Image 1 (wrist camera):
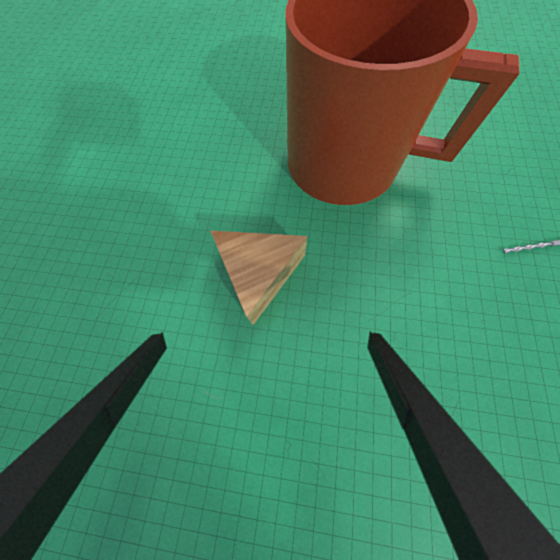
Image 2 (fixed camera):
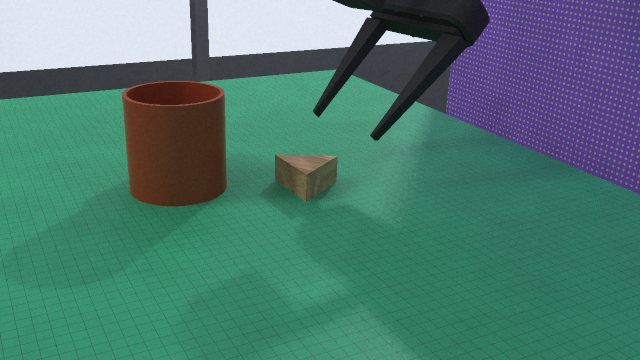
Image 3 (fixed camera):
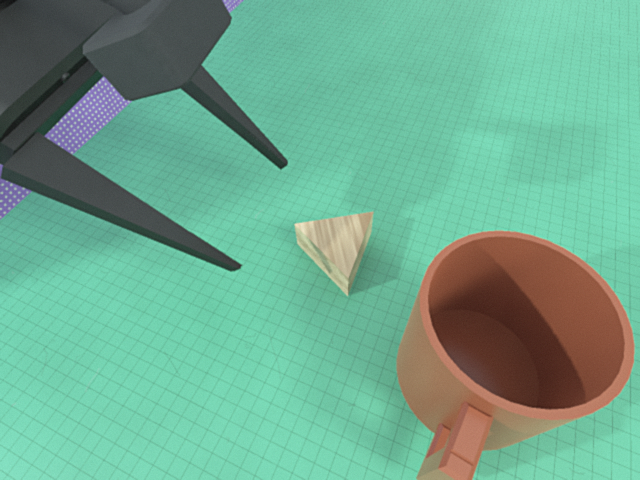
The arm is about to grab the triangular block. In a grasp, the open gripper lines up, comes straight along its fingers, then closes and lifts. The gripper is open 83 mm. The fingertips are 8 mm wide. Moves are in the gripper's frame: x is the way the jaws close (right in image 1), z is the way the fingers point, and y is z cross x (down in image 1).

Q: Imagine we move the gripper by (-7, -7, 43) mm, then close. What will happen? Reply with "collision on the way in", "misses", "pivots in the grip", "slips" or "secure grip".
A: slips
